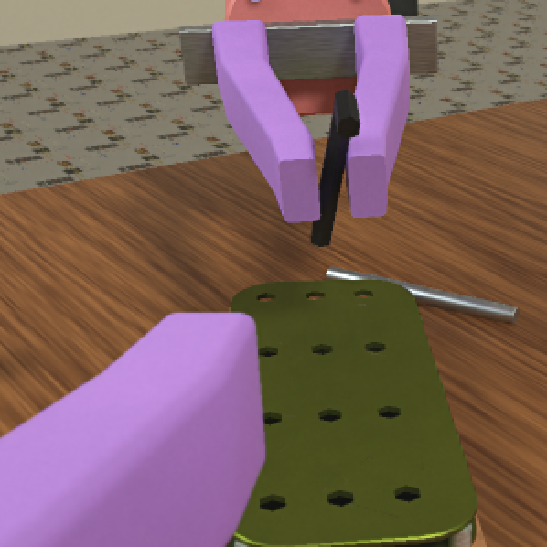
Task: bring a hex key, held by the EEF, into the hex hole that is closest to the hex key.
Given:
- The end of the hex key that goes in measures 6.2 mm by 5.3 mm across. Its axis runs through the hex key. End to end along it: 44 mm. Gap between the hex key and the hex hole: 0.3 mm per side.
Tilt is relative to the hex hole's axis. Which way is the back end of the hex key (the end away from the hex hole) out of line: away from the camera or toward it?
Toward it
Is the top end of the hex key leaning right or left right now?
Right
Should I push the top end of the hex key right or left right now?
Left
